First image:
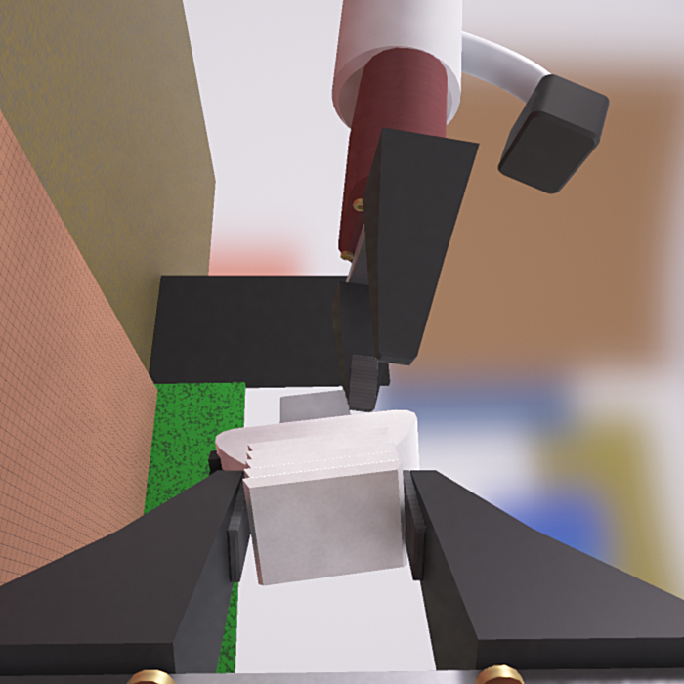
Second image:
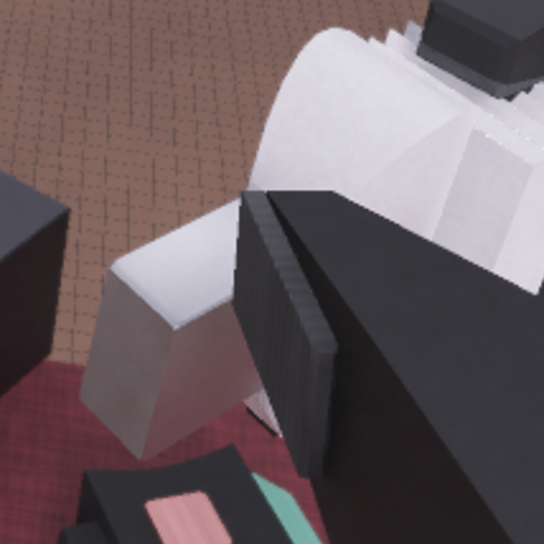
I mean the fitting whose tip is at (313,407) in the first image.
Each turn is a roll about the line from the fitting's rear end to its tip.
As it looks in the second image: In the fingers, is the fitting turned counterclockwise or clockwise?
Clockwise
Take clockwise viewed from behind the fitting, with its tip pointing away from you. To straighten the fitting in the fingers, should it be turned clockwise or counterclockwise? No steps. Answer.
Clockwise
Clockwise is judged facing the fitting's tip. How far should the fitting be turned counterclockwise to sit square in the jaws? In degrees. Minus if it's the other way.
+5
